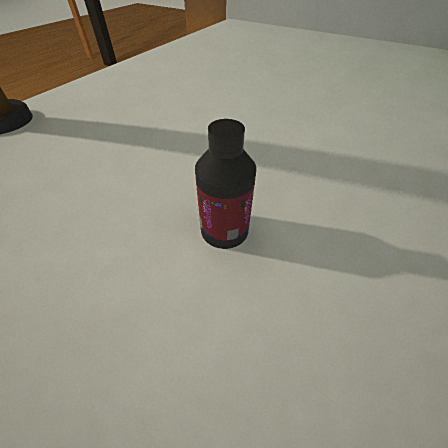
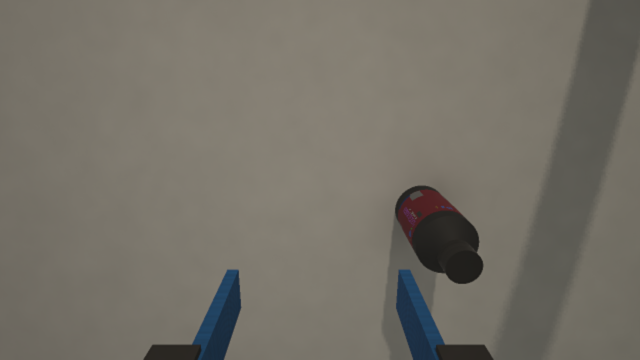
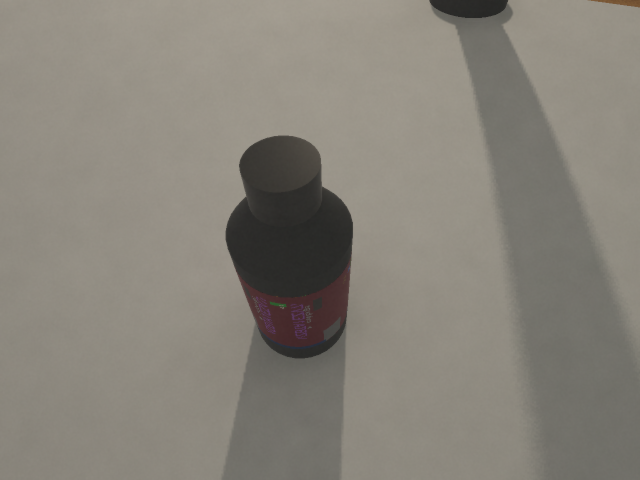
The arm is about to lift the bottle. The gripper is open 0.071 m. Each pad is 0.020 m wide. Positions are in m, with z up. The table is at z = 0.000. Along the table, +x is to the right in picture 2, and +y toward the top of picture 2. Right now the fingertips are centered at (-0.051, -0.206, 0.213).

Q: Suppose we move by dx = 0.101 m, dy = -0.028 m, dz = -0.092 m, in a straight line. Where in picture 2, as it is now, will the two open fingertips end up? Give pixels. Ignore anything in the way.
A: (409, 248) and (506, 248)

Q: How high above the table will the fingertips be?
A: 0.120 m

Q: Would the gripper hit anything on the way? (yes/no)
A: no

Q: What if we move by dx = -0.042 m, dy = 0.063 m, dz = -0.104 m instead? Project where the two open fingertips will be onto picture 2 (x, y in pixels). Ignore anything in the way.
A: (205, 119) and (308, 120)

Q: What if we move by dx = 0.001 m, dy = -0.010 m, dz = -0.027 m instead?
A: (253, 274) and (386, 274)
